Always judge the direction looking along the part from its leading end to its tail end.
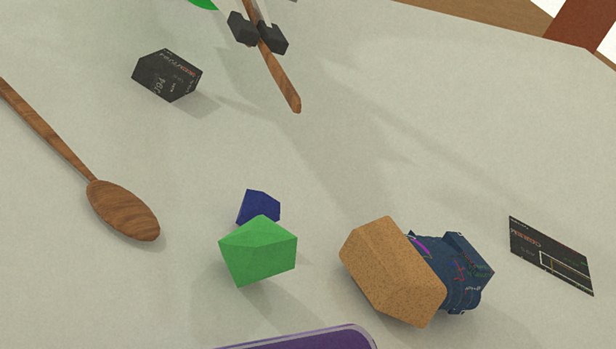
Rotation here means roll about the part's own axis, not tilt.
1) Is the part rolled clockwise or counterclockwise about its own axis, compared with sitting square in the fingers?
counterclockwise
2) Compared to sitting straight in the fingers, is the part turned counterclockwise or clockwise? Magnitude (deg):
20° counterclockwise
